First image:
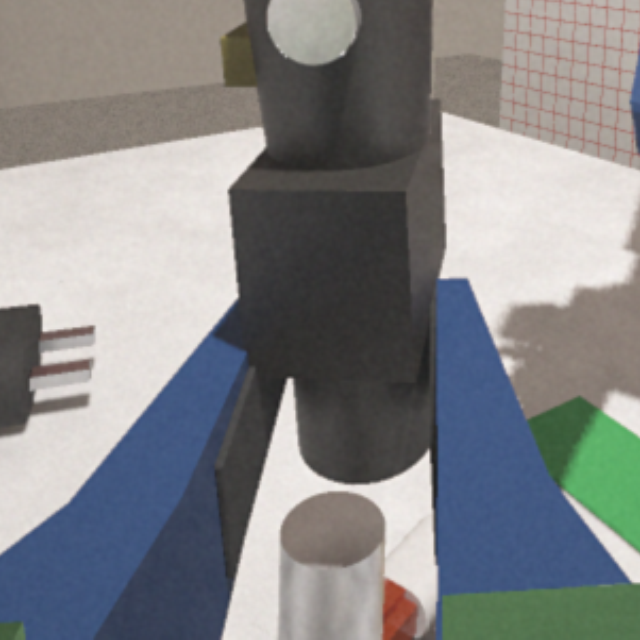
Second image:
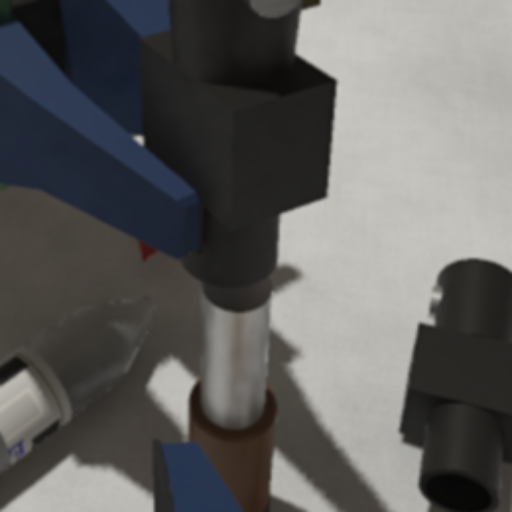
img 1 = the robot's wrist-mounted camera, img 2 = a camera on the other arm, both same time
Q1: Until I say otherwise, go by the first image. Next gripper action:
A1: Tilt the grasped piece's top 5° right and 5° away from the camera, pivoting on its leading end. Move the grasped piece 4.0 mm left and 1.4 mm towards the camera. Then slide it straight on.
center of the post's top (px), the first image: (333, 527)
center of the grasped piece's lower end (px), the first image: (367, 433)
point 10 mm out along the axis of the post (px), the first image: (335, 453)
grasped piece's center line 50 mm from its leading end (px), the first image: (343, 53)
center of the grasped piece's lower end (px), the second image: (228, 256)
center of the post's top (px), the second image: (237, 286)
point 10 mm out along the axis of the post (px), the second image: (238, 248)
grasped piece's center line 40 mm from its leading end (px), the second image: (233, 55)
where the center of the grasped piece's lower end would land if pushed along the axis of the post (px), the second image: (227, 300)
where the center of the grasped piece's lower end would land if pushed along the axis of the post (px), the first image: (365, 518)
